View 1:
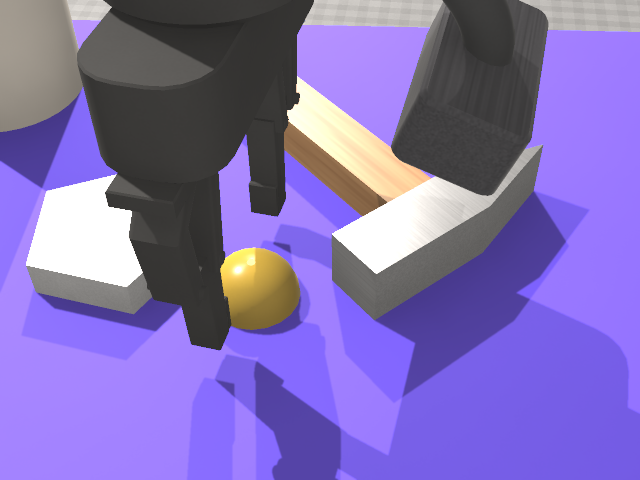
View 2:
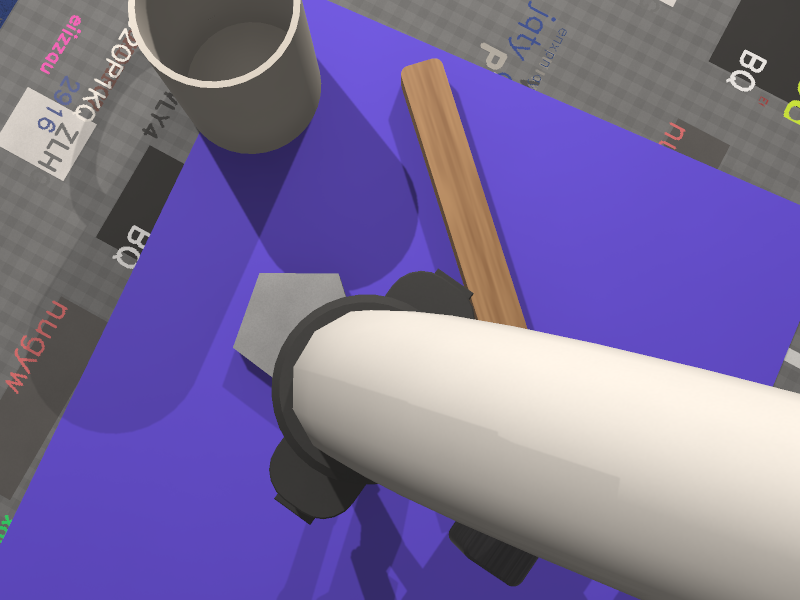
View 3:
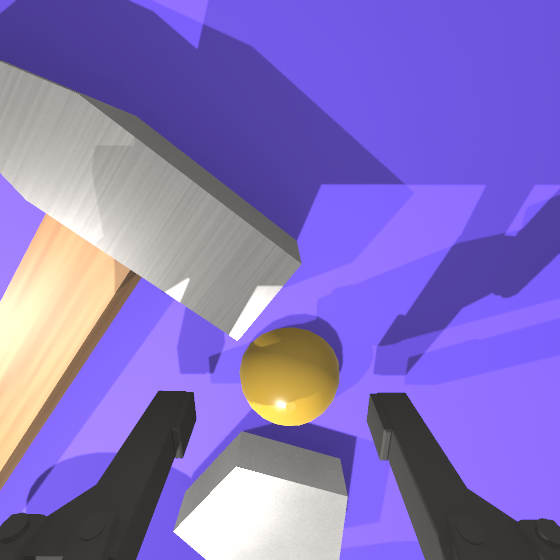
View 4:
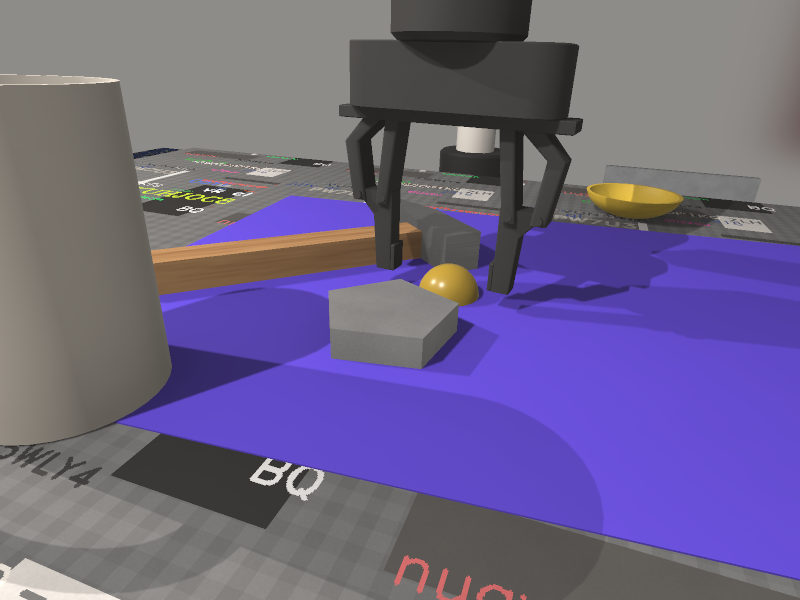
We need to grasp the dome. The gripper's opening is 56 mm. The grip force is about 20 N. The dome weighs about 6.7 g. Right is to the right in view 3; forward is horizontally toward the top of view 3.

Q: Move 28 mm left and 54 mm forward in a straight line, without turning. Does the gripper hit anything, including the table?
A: Yes
